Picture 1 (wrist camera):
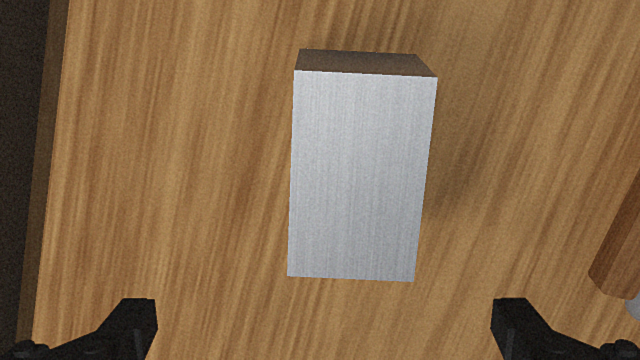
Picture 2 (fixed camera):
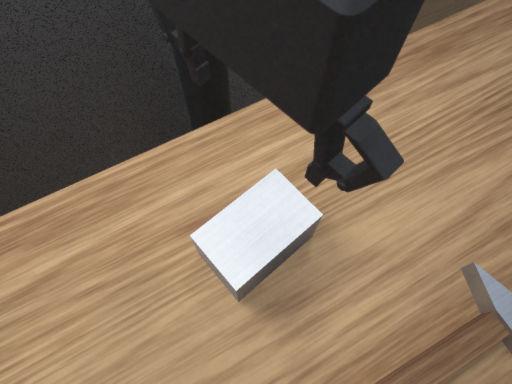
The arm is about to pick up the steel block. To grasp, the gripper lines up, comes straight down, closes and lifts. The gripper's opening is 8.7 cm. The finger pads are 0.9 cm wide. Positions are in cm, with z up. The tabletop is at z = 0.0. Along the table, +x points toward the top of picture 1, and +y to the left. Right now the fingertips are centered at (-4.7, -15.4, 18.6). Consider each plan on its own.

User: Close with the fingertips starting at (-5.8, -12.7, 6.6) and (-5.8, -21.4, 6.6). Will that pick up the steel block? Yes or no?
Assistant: No

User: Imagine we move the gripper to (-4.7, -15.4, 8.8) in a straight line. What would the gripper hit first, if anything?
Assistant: Nothing
